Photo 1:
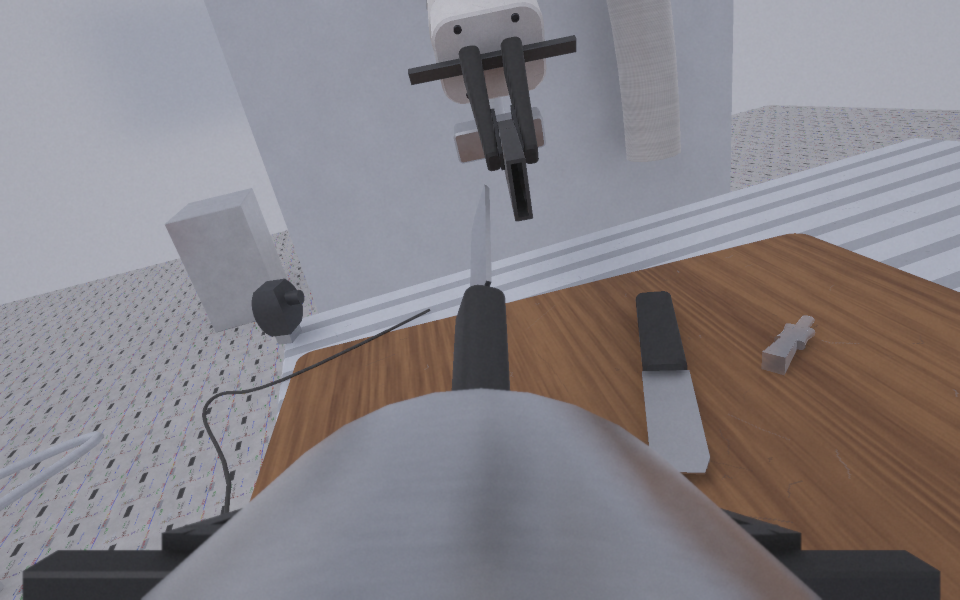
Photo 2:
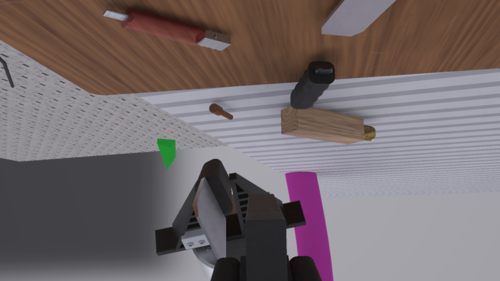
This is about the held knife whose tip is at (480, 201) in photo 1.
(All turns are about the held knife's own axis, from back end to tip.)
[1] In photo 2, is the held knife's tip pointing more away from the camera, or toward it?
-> toward
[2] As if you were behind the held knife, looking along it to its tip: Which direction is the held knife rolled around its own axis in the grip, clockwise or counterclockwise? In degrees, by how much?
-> 15° clockwise
